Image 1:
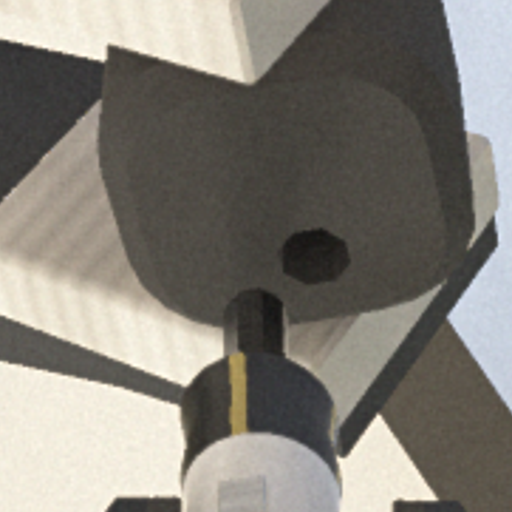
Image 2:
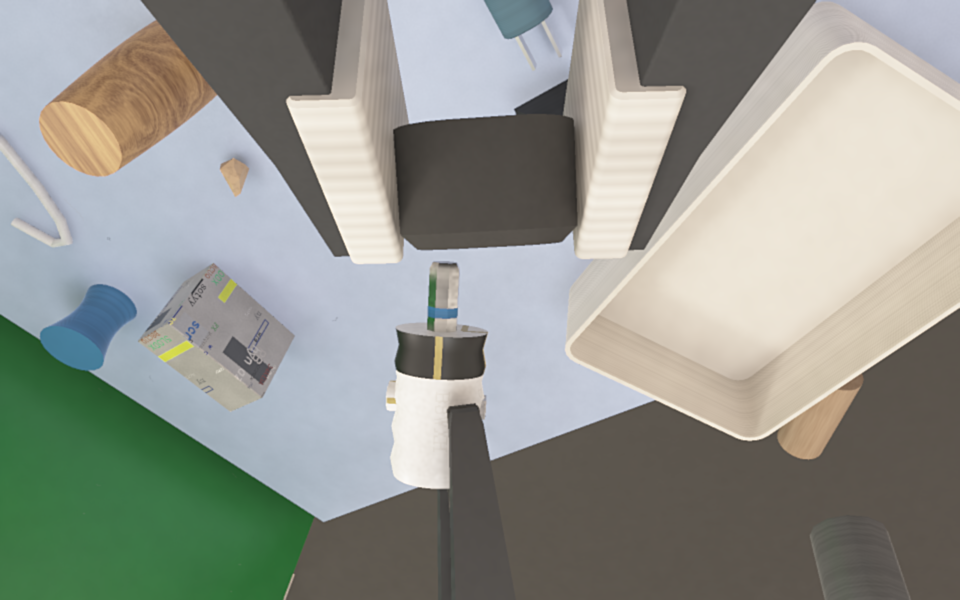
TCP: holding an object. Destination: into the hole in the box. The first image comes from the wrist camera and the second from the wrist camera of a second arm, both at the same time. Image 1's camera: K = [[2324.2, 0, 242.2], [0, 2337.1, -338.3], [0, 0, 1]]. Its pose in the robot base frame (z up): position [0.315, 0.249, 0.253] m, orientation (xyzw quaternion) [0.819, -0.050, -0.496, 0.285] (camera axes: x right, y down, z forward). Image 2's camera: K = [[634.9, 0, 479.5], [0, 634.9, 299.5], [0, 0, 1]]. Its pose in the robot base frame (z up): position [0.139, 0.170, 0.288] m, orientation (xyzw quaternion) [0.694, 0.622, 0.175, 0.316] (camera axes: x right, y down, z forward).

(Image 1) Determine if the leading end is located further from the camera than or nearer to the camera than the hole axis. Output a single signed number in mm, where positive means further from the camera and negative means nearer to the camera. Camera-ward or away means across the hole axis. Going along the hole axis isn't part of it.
3

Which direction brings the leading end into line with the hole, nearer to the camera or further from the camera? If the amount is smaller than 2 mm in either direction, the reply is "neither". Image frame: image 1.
Nearer

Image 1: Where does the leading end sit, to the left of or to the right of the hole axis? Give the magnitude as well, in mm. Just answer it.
4 mm left

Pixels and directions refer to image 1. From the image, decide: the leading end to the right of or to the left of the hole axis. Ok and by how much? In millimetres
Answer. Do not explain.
4 mm left

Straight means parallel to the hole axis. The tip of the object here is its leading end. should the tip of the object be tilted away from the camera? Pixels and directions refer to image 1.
yes

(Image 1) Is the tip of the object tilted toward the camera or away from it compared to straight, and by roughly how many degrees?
Toward the camera, 6.2°

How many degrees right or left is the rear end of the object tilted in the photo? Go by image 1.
2.0° right.

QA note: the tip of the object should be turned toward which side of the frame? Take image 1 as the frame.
Right
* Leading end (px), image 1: [254, 305]
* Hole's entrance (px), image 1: [314, 257]
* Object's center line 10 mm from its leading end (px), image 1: [259, 425]
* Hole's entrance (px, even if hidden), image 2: [459, 245]
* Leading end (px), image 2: [445, 262]
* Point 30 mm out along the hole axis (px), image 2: [470, 443]
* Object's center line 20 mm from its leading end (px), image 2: [438, 400]
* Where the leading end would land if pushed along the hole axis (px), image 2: [444, 247]
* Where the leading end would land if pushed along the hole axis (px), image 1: [254, 285]
